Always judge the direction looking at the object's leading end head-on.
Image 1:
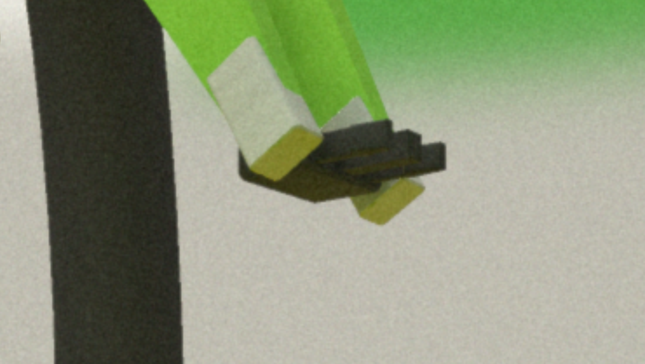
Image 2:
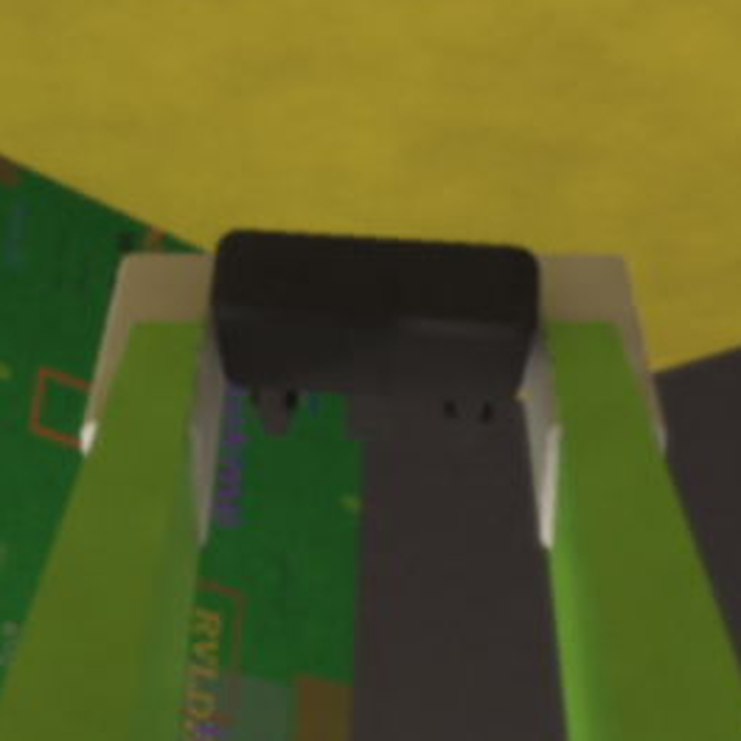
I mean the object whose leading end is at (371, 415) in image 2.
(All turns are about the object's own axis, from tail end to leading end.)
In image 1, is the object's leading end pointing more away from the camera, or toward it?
Toward
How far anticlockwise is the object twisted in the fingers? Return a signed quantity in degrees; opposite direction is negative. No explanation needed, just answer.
+4
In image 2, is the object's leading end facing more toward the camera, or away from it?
Away
